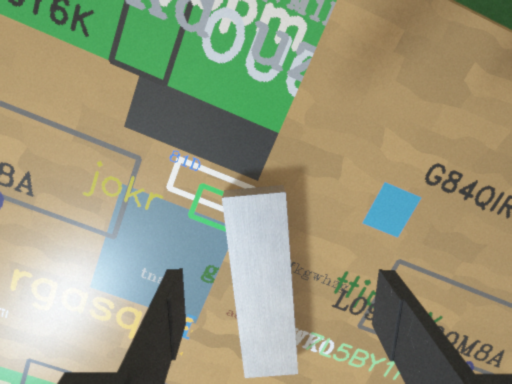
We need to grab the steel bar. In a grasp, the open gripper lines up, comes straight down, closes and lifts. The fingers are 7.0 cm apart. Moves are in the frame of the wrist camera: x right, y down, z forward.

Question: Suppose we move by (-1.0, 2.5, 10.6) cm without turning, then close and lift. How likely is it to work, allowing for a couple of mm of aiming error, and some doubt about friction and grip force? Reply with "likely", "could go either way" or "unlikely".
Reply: likely

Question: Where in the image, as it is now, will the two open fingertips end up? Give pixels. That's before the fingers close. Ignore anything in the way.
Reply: (203, 285) and (306, 285)

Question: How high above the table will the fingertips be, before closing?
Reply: 0.6 cm
